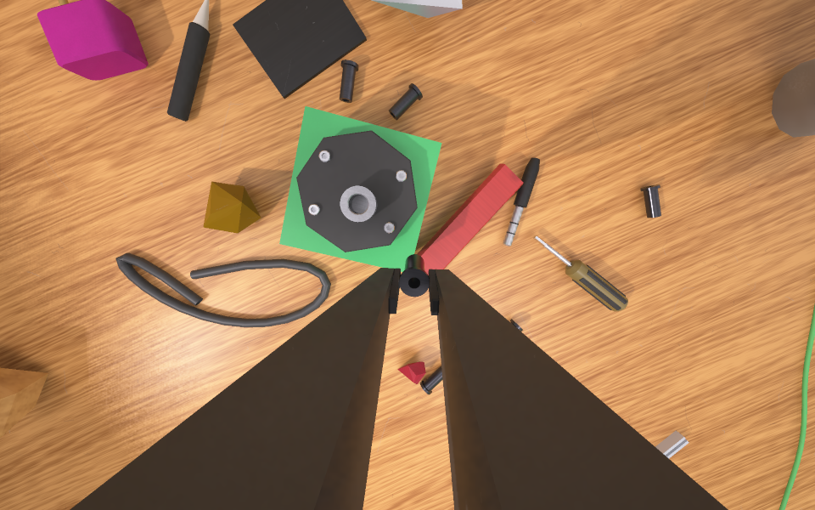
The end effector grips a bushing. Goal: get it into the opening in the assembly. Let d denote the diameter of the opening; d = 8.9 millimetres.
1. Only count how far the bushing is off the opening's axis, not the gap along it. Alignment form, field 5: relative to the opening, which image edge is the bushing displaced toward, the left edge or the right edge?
Right edge

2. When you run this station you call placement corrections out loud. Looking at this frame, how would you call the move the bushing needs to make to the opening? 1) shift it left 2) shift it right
1

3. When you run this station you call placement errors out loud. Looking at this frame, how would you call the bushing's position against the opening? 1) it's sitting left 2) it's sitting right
2

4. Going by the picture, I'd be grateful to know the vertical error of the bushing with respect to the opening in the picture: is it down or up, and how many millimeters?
Down, 26 mm

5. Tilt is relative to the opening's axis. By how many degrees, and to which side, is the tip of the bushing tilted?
4.9° to the right

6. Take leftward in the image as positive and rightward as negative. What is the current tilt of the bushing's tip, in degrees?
-4.9°

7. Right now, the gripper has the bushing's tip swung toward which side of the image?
Right

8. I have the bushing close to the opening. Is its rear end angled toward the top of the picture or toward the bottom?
Bottom

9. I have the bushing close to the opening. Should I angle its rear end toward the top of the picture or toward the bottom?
Top

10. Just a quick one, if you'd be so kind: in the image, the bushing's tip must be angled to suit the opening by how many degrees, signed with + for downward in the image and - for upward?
+9.3°
